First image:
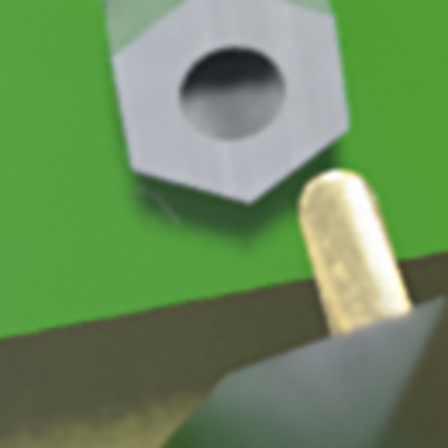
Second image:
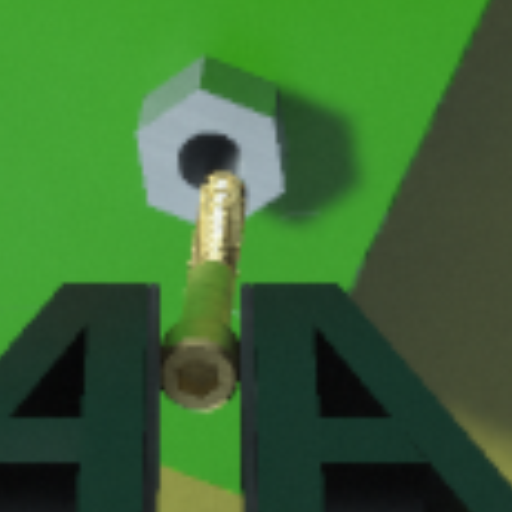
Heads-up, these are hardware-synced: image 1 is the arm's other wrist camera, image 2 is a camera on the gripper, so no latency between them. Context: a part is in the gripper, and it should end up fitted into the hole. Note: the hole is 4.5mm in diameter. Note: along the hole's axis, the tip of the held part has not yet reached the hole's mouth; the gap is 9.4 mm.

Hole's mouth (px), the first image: (232, 93)
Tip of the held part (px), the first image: (336, 204)
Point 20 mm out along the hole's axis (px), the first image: (295, 362)
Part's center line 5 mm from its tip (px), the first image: (356, 272)
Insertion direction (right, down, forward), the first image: [-0.19, -0.39, 0.90]
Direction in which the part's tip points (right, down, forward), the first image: [-0.19, -0.39, 0.90]
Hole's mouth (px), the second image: (210, 162)
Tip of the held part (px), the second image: (224, 192)
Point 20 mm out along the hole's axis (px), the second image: (186, 309)
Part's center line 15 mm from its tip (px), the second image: (207, 309)
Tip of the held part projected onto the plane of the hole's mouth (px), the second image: (233, 128)
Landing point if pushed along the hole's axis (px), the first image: (303, 91)
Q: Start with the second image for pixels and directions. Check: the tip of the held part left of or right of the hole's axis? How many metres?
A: 0.0012 m right
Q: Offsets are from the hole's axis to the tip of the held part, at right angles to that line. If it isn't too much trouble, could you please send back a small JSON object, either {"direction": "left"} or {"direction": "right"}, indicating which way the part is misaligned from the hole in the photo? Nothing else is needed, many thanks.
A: {"direction": "right"}
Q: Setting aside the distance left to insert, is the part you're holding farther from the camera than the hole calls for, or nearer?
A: Nearer
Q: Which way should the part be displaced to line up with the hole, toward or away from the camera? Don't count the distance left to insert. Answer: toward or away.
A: away
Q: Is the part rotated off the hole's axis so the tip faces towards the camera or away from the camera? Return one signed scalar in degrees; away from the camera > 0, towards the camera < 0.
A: 0
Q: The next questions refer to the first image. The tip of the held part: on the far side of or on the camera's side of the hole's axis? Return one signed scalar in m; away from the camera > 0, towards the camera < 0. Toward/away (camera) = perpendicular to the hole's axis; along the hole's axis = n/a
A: 0.0008
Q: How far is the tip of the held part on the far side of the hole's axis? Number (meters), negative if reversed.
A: 0.0008
